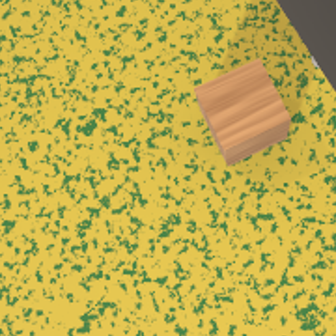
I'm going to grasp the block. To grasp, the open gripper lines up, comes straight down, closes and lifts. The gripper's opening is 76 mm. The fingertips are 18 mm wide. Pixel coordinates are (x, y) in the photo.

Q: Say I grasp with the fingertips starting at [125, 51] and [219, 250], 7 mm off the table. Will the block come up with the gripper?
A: No.
